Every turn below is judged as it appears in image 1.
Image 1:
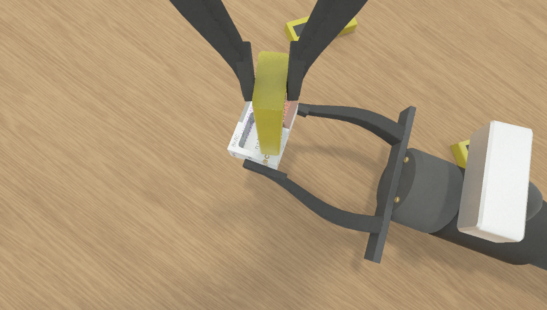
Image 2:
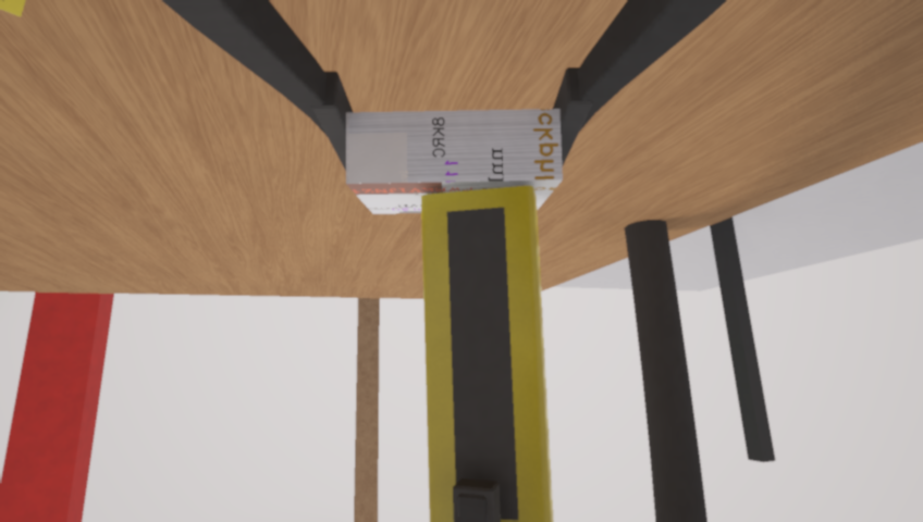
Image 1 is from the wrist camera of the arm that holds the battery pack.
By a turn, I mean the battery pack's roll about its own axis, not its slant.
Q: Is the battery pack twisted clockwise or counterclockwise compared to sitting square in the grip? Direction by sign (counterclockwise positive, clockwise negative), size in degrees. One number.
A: -7
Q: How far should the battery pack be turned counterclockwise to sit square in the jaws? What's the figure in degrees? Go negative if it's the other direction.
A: +7
